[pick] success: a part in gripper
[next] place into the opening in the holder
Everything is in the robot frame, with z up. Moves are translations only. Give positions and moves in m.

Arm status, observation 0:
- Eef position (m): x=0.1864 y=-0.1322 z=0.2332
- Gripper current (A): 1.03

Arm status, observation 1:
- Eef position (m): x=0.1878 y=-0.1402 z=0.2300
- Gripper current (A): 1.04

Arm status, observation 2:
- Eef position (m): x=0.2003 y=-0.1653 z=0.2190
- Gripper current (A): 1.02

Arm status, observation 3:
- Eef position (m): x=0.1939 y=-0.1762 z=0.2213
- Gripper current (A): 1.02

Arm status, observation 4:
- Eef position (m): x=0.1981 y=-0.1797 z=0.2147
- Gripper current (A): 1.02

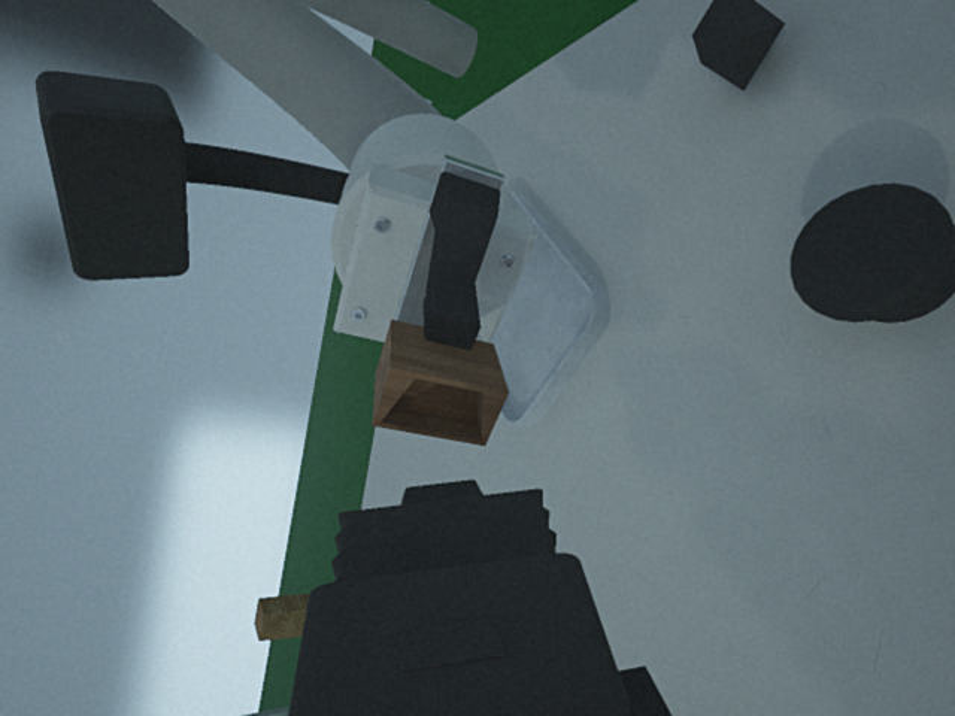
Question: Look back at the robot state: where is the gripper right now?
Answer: x=0.1981 y=-0.1797 z=0.2147
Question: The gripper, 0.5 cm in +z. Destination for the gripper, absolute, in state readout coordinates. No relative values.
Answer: x=0.1981 y=-0.1797 z=0.2197
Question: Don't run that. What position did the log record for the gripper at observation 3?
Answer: x=0.1939 y=-0.1762 z=0.2213
